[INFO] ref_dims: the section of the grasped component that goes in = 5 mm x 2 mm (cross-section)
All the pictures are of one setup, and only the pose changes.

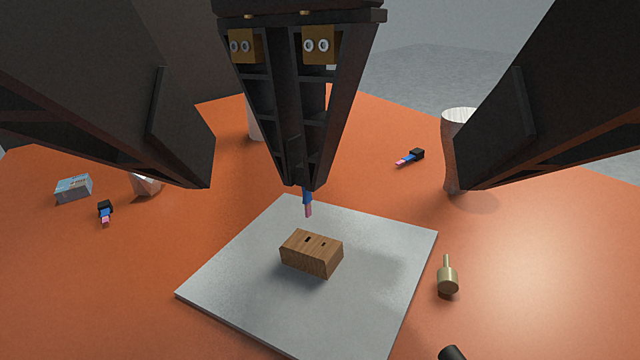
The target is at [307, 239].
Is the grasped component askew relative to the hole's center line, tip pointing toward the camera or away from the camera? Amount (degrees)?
Toward, 6°
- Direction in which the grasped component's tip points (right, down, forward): [0.04, 0.91, 0.42]

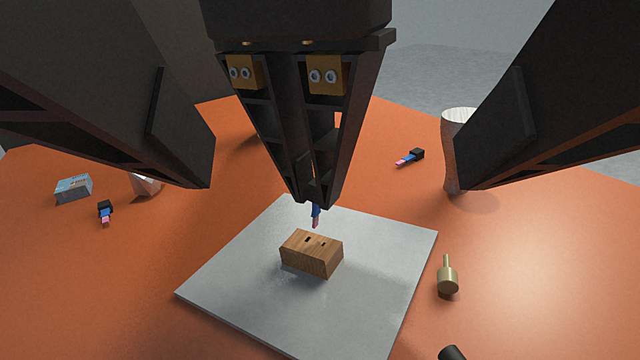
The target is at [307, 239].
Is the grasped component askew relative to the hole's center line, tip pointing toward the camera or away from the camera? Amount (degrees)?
Away, 5°
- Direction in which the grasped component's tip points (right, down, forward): [-0.06, 0.81, 0.58]

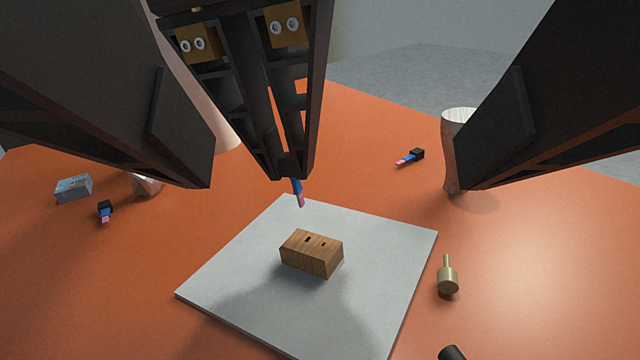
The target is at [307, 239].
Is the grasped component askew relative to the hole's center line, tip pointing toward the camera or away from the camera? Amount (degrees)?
Toward, 3°
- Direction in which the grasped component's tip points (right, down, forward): [0.19, 0.86, 0.47]

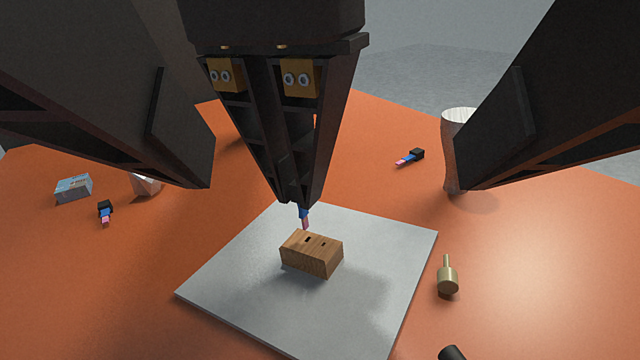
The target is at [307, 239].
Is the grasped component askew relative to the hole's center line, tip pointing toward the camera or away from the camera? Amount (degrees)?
0°
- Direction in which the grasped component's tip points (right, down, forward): [0.10, 0.85, 0.51]

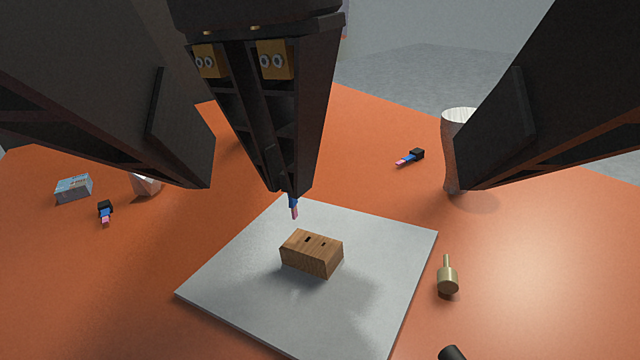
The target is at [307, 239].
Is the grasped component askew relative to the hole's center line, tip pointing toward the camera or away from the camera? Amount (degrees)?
Away, 2°
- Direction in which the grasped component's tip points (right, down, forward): [0.06, 0.84, 0.54]

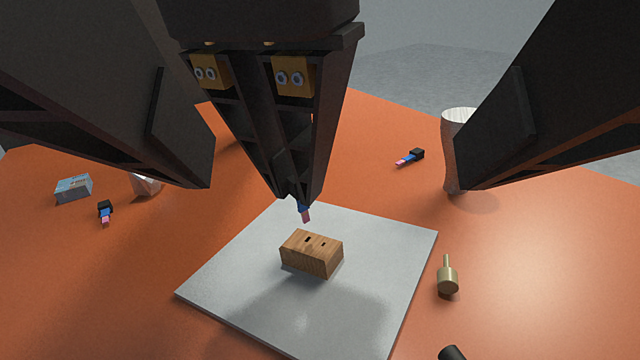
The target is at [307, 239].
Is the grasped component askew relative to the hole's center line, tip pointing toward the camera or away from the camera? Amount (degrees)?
Away, 5°
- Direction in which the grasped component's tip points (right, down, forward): [0.14, 0.80, 0.59]
